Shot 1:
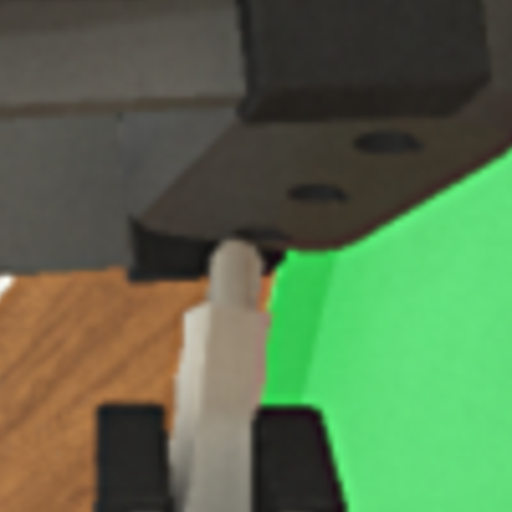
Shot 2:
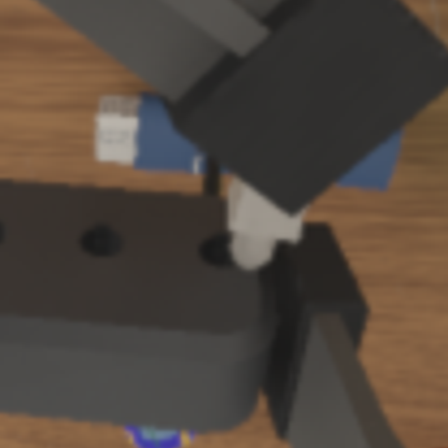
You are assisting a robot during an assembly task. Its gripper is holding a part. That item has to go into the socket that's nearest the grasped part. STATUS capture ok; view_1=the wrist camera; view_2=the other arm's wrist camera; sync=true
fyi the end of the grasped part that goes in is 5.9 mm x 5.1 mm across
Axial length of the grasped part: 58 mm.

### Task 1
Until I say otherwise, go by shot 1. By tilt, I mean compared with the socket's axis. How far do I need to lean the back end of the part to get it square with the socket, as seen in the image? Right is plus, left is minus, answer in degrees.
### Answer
4°

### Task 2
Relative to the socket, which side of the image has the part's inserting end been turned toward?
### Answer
Right

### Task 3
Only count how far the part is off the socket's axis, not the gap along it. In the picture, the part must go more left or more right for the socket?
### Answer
More right

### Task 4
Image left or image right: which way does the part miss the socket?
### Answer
Image left

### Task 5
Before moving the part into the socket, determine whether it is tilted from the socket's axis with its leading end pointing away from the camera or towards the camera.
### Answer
Towards

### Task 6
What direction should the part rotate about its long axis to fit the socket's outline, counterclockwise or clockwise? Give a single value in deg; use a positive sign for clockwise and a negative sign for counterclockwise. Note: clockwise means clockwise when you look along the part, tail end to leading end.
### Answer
-2

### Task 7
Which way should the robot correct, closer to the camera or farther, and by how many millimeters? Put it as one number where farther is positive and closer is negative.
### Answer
-3 mm

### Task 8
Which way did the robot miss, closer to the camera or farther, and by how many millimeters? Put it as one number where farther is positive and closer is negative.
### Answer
+3 mm
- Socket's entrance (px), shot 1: (259, 234)
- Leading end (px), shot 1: (235, 244)
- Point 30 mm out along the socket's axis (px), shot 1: (247, 495)
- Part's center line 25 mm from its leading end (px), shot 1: (212, 456)
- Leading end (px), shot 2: (247, 260)
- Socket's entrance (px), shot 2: (220, 252)
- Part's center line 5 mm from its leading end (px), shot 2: (256, 232)
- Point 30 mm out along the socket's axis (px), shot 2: (258, 52)
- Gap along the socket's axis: 0 mm
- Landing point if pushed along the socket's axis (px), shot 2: (247, 262)
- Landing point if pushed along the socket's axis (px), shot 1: (236, 240)
